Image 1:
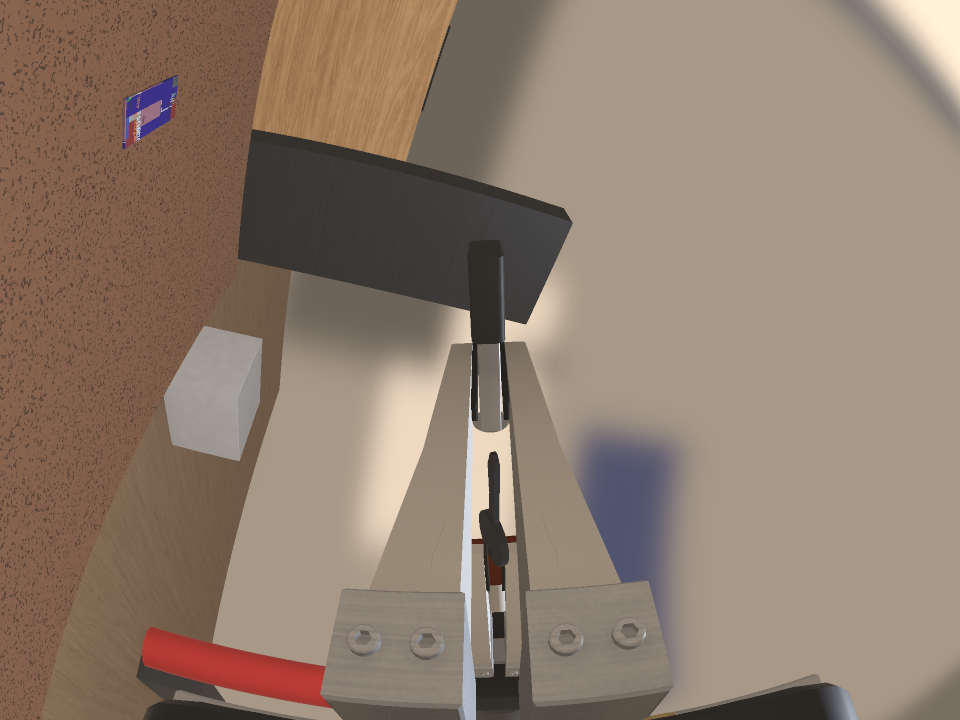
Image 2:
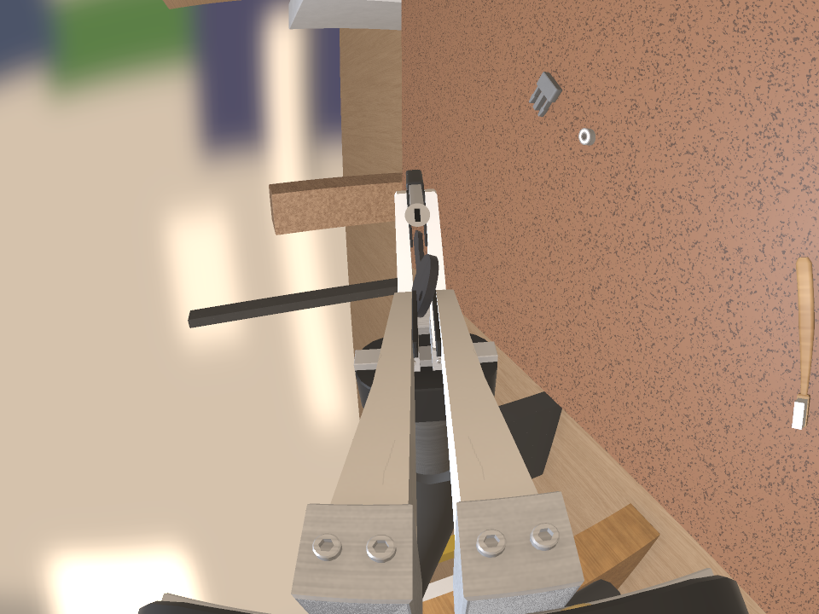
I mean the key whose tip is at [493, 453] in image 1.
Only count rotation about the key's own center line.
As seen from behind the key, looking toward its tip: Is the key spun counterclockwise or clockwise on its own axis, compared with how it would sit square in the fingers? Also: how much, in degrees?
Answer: Clockwise, 22°
